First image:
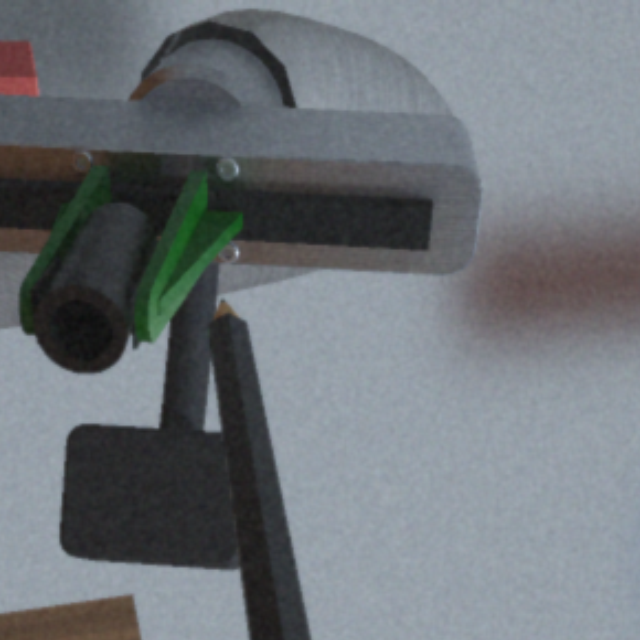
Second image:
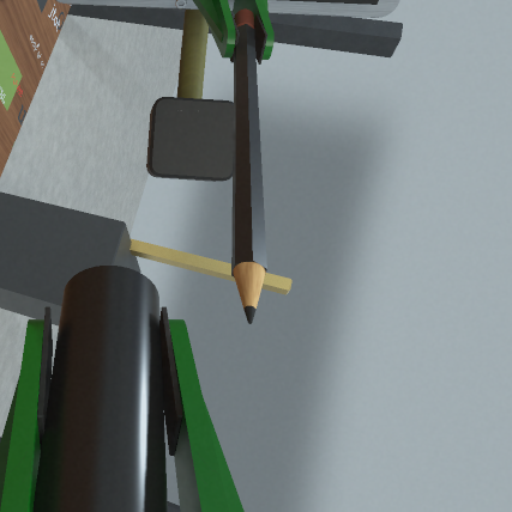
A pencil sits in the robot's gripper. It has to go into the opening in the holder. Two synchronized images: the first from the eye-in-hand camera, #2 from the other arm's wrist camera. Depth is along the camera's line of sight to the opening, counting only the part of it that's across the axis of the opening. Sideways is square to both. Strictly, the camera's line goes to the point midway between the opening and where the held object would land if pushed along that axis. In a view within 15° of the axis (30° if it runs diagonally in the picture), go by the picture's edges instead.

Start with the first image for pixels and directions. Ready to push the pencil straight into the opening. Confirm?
No. Tilt the pencil's tail end 8° to the left, pivoting on its leading end. Move the pencil 21 mm to the left and 15 mm further from the camera. Then push it straight in.
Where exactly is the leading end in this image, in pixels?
(222, 300)
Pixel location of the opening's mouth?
(80, 331)
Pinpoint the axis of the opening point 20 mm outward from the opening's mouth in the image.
(59, 380)
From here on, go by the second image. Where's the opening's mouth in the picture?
(111, 299)
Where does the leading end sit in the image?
(250, 322)
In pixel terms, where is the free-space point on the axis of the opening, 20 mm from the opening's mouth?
(115, 223)
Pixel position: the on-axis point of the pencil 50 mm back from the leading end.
(246, 158)
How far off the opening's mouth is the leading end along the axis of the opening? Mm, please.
3 mm
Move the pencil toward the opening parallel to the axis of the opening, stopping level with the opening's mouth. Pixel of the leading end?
(252, 334)
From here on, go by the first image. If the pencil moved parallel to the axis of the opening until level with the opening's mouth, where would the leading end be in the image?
(223, 294)
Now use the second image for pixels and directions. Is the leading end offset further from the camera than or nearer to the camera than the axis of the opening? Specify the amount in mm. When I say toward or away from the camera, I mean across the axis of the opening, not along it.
Further, 11 mm
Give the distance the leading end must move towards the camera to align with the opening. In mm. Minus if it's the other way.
11
